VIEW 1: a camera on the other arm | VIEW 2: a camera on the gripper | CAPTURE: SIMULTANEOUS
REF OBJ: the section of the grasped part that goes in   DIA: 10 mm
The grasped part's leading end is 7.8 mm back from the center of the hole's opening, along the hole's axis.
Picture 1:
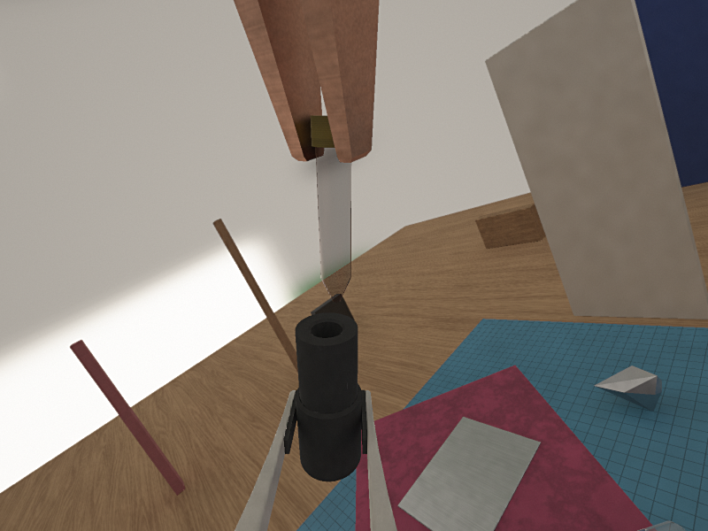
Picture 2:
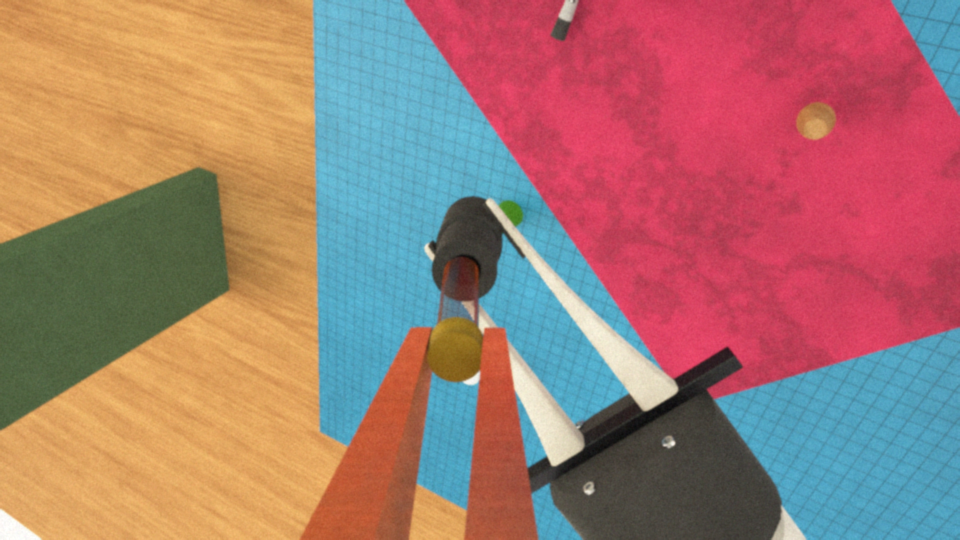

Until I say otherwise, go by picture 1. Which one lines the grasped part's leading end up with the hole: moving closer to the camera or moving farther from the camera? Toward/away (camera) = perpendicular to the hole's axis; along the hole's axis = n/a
closer
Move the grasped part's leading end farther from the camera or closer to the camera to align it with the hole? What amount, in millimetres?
4.3 mm closer
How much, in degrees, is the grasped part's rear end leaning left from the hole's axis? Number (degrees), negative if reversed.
0
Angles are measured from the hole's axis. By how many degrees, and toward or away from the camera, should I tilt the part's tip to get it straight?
4 degrees, toward the camera.
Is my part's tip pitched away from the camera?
Yes.
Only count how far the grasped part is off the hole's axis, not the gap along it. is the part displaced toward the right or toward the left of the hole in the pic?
toward the right
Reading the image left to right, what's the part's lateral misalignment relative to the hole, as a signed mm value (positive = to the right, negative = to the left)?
+3.5 mm
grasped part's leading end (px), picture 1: (336, 300)
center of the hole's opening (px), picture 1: (326, 327)
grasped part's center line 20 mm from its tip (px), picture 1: (335, 245)
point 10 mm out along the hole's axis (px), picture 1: (325, 300)
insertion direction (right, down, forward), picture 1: [0.00, 0.94, 0.35]
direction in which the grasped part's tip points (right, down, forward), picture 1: [0.00, 0.91, 0.41]
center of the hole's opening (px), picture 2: (464, 271)
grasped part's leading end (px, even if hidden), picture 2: (461, 262)
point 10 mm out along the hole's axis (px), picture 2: (462, 282)
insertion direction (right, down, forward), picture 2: [0.03, -0.32, 0.95]
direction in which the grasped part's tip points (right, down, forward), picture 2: [-0.01, -0.36, 0.93]
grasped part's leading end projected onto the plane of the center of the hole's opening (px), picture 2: (463, 254)
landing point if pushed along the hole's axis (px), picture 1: (336, 320)
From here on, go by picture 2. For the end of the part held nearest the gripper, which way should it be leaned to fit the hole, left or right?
left
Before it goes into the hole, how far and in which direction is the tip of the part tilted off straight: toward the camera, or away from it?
2° toward the camera
